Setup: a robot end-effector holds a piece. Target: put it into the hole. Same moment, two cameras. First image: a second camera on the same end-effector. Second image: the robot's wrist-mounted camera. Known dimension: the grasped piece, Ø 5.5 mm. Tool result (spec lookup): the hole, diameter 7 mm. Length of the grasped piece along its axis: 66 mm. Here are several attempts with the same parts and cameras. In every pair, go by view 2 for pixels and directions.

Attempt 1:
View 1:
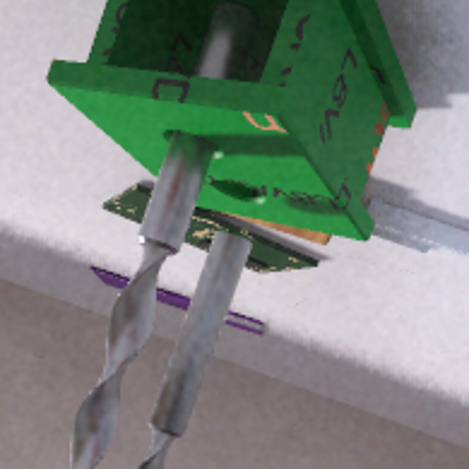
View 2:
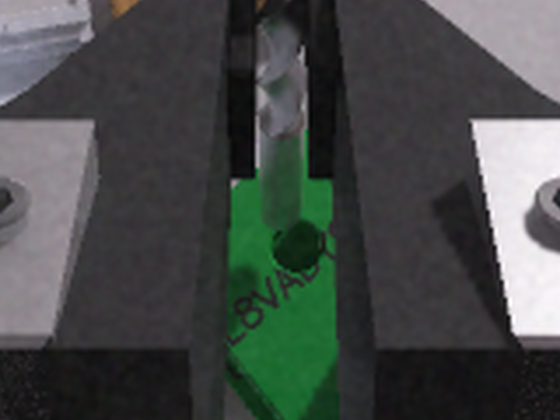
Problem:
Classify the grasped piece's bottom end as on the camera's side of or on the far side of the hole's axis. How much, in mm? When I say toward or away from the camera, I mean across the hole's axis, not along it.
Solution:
far side, 3 mm
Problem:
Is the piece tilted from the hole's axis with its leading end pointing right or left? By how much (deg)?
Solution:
0 degrees
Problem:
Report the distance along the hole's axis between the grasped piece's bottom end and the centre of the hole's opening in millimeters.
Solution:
5 mm

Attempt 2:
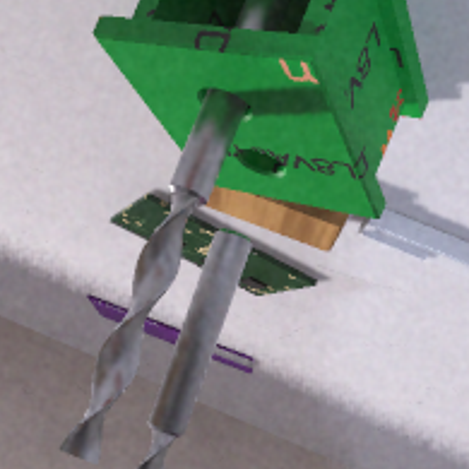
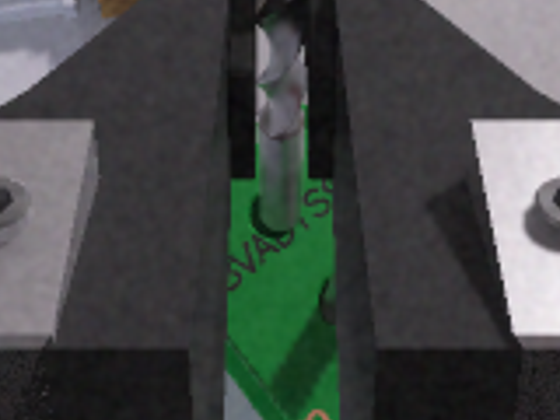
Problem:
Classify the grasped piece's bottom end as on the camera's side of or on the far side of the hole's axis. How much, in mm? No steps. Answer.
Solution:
camera's side, 3 mm
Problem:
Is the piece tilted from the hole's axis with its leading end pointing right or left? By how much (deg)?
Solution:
right, 5 degrees
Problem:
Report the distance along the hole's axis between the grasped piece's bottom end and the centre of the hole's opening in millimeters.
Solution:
12 mm
